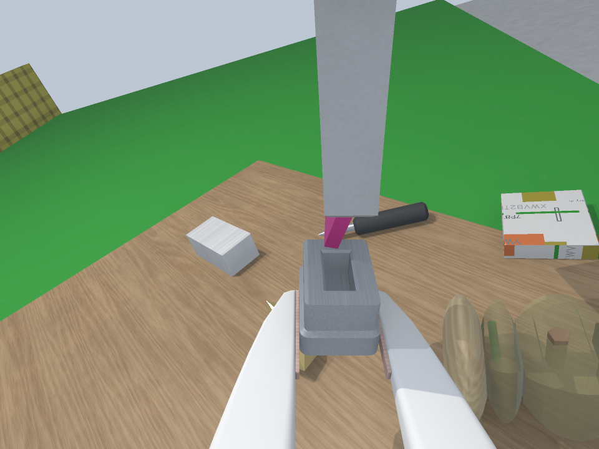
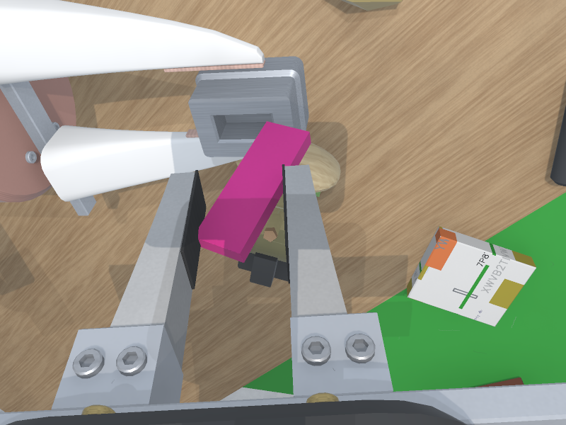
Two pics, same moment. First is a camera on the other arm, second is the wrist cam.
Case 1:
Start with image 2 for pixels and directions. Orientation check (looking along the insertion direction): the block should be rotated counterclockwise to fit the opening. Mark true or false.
True

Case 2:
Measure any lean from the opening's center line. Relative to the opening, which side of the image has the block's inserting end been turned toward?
Right

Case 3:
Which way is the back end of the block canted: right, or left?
It's canted left.

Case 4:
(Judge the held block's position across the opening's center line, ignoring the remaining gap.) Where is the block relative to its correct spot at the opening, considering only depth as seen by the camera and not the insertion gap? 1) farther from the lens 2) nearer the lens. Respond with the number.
2

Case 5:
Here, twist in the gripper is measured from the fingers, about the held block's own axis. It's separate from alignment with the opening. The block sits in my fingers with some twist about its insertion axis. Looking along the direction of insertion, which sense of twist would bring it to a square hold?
Clockwise

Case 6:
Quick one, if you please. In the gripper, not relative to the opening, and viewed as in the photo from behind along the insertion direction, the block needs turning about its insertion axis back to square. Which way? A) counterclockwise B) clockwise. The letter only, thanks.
B

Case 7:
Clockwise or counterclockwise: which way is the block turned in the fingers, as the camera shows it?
counterclockwise

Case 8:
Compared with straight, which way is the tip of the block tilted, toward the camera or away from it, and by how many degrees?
Toward the camera, 17°

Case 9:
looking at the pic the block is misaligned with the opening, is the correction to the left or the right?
to the left

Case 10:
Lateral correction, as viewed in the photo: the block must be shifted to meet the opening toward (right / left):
Left

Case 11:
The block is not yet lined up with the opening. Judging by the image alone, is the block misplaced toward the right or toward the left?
Toward the right
